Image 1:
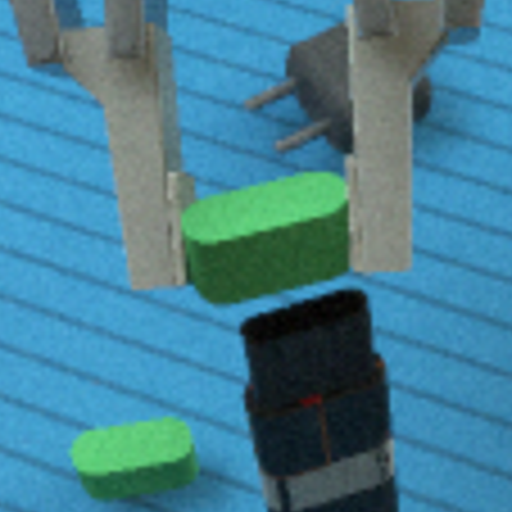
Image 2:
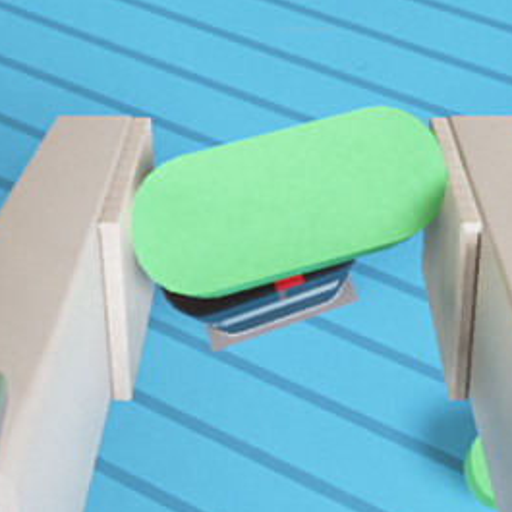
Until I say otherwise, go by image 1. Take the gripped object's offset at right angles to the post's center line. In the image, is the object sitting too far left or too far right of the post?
Left
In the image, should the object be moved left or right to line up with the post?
Right
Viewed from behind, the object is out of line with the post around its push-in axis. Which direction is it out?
Clockwise
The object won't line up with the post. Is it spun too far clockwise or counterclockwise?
It's spun 4° too far clockwise.
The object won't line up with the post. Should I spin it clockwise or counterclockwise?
Spin it 4° counterclockwise.
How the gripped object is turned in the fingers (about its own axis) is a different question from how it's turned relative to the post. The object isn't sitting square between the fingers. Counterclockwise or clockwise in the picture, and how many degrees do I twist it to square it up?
Clockwise, 15°
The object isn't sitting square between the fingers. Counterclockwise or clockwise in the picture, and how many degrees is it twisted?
Counterclockwise, 15°
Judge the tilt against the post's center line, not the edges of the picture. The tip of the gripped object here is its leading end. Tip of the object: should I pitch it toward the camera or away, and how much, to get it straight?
Away, 3°
